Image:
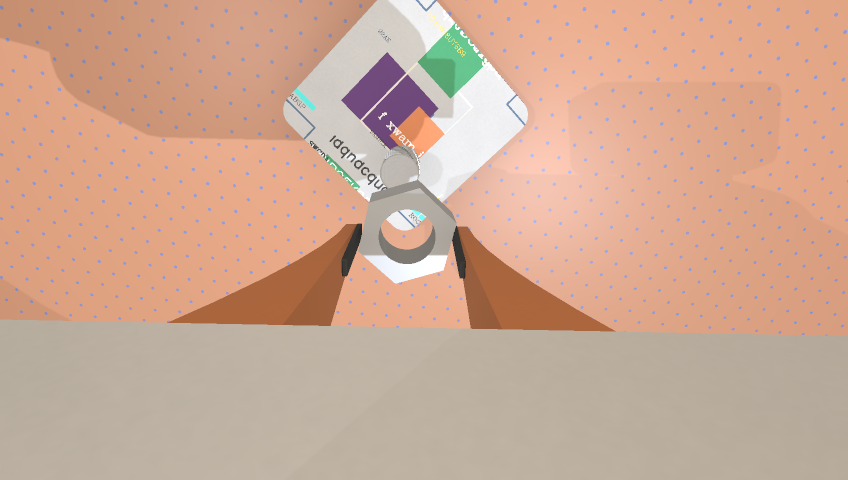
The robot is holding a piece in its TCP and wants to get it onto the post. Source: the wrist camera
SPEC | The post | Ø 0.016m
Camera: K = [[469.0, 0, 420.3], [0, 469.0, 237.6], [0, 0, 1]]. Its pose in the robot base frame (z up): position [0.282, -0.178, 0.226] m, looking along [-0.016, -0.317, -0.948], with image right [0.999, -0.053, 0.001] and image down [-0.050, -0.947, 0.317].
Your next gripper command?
Swing the piece's back end 2.1° left, pivoting on its leading end. Move the piece 4 mm left and 8 mm up in the image. Then slide it straight on.

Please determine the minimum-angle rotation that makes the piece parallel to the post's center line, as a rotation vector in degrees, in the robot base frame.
[1, -2, 0]

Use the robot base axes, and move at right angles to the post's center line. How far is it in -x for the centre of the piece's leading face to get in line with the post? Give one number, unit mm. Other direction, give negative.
3

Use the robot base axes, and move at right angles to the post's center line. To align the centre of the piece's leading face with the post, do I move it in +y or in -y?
+y

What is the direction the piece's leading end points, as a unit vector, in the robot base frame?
[-0.04, -0.02, -1.00]

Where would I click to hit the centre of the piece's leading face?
[406, 224]

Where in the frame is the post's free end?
[399, 173]

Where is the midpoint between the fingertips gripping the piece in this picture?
[407, 231]

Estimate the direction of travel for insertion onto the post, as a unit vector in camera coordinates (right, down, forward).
[0.00, -0.32, 0.95]

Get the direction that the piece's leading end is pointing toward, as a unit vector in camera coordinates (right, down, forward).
[-0.04, -0.29, 0.96]

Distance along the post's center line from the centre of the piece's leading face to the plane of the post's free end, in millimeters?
Can't tell exactly when looking along the axis: probably 29 to 48 mm. A side view would settle it.

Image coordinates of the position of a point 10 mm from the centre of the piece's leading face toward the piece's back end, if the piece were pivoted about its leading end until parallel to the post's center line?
[405, 234]

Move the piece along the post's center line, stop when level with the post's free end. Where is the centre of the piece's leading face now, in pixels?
[409, 194]
